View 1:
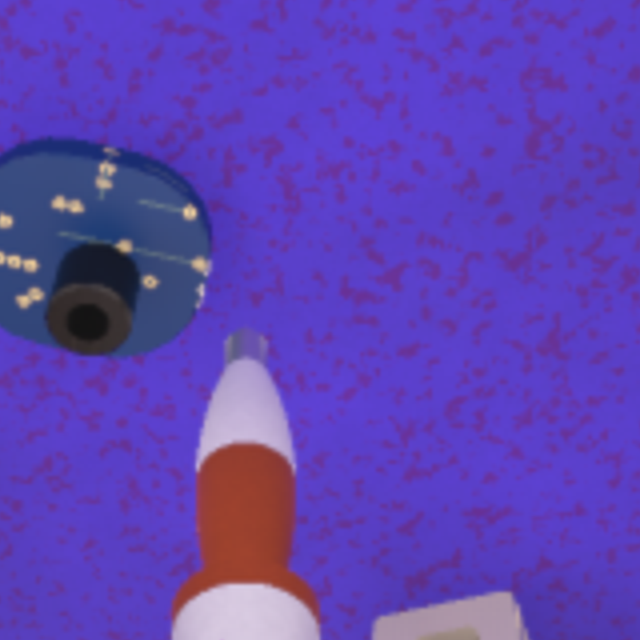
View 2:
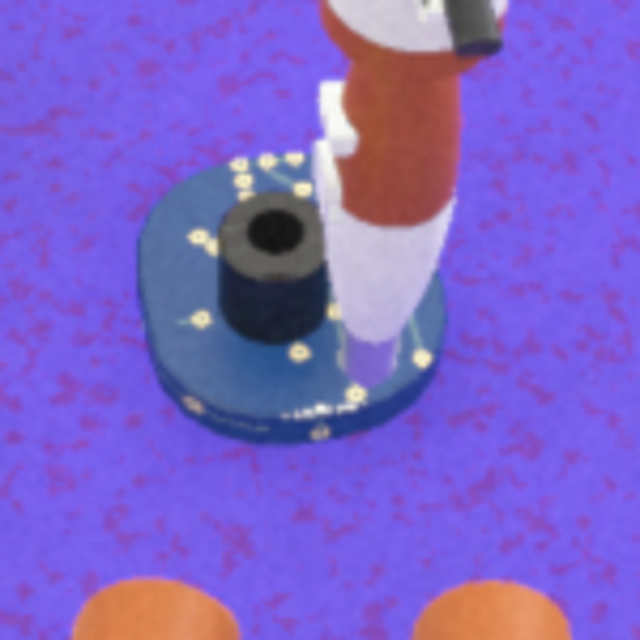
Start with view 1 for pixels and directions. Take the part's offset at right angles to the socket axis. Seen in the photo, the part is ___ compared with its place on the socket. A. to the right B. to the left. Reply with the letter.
A
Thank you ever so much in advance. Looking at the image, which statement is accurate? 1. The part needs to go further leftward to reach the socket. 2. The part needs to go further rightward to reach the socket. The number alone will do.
1
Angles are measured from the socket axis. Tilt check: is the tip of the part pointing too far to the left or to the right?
left
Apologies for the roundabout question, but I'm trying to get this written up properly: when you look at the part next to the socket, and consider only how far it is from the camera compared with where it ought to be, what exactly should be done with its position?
Move it farther from the camera
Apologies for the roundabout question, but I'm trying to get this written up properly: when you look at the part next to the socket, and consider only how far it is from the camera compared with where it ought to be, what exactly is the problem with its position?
It's too close to the camera
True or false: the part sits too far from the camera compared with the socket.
False
